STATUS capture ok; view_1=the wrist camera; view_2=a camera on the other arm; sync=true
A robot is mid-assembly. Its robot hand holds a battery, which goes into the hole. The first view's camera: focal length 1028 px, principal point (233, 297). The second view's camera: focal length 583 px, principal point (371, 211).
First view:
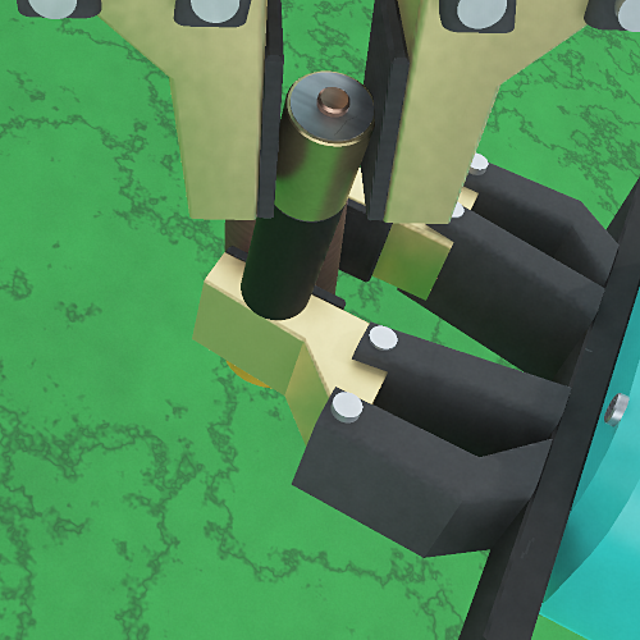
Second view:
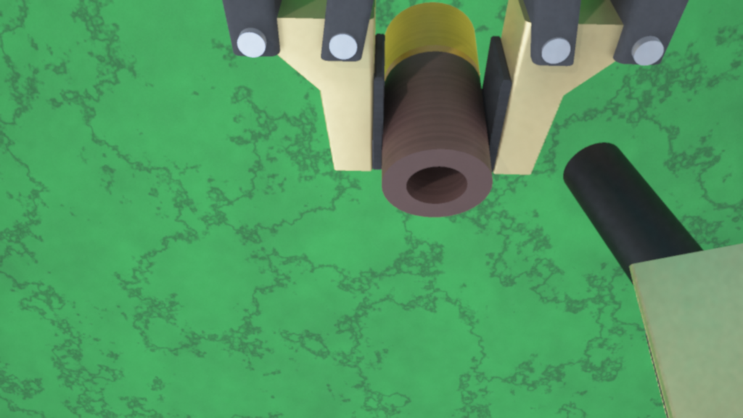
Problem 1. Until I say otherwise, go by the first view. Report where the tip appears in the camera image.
(275, 290)
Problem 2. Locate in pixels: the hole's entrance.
(287, 183)
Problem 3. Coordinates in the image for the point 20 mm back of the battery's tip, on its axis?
(297, 219)
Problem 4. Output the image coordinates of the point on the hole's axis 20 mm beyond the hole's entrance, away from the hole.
(295, 83)
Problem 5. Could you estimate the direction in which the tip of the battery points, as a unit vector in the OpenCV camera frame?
[-0.11, 0.46, 0.88]
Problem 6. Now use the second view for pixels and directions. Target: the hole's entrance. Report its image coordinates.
(436, 185)
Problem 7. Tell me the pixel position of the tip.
(591, 165)
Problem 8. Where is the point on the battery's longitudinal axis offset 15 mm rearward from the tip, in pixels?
(635, 225)
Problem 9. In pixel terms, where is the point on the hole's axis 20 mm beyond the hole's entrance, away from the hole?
(441, 279)
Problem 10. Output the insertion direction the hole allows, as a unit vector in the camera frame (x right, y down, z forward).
[0.02, -0.82, 0.58]
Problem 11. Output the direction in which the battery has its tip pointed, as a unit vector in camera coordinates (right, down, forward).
[-0.19, -0.67, 0.72]
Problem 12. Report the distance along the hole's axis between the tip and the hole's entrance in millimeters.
2 mm
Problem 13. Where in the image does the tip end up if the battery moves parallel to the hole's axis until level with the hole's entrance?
(588, 156)
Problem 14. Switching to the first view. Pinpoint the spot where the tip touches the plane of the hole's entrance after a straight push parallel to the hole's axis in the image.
(274, 300)
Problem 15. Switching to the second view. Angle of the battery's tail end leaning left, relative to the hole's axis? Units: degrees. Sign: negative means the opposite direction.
-15
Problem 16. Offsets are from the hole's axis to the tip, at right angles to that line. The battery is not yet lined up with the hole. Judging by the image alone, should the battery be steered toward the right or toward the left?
Toward the left
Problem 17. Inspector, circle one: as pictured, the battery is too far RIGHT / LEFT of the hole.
Right
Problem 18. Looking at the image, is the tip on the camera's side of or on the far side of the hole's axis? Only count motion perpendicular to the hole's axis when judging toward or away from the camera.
Camera's side
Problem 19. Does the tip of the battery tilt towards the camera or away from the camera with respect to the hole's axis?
Away
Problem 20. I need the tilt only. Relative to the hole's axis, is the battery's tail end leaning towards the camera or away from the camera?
Towards
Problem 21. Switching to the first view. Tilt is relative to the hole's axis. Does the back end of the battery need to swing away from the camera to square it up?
Yes
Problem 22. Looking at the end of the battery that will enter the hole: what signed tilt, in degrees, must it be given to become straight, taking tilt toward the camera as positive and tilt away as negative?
16°
